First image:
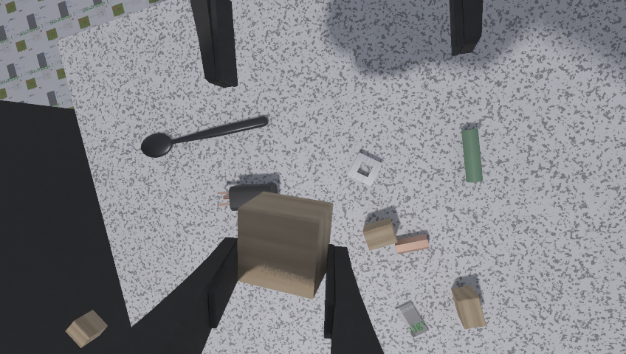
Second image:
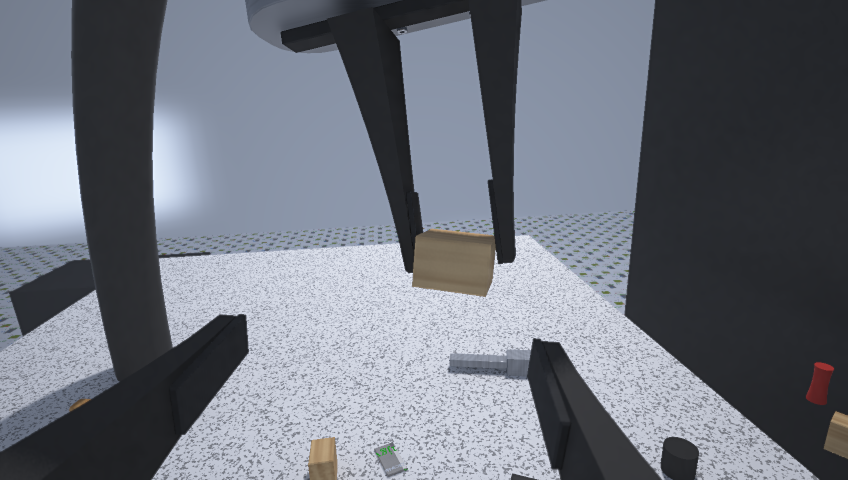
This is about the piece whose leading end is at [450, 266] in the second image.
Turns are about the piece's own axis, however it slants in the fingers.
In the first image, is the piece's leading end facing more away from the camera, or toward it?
Toward
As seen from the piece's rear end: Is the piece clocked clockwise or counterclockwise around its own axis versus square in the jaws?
Counterclockwise
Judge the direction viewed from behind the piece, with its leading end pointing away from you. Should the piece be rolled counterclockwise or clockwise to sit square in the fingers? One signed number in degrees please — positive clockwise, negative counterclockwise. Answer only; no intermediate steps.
+13.2
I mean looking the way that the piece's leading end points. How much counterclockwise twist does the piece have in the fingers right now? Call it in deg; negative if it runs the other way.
+13.2
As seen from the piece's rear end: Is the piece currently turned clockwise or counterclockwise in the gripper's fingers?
Counterclockwise
